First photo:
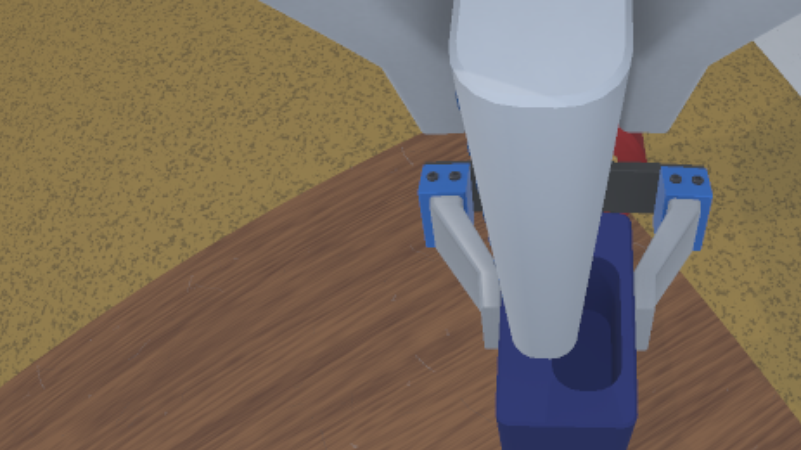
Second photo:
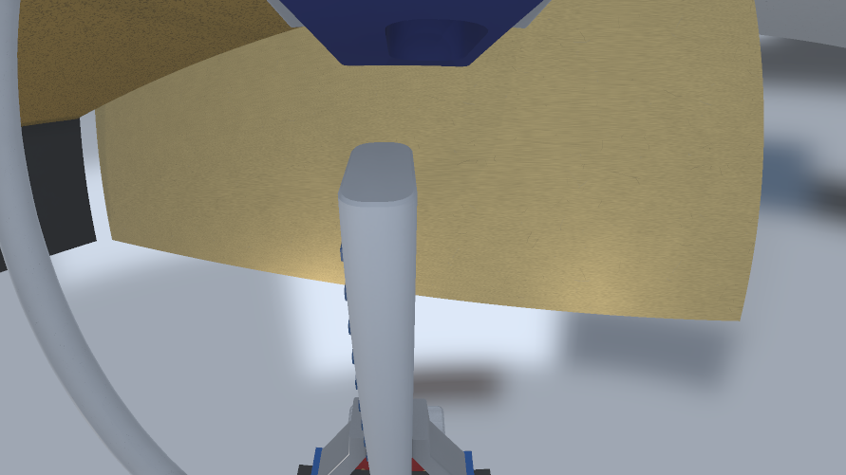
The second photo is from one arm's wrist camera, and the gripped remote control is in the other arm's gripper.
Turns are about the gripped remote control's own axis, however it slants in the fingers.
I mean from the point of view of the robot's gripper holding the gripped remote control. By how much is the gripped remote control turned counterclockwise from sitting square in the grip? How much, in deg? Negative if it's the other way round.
-2
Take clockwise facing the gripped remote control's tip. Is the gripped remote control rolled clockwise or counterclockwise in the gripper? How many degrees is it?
Counterclockwise, 2°
